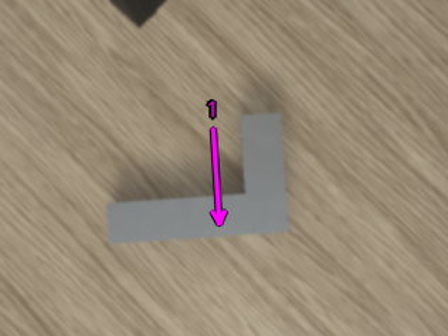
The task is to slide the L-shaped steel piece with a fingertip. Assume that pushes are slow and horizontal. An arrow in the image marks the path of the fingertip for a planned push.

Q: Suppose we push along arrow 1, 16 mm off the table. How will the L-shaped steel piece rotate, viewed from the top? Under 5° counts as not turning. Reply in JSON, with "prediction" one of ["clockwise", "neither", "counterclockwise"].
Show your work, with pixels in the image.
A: The push goes from [213, 129] to [219, 223].
In the image, it goes mostly down.
The center of mass is at [218, 198].
The push's line passes through the center of mass.
Pushing down, through the center of mass, slides it with almost no turn.
Answer: {"prediction": "neither"}
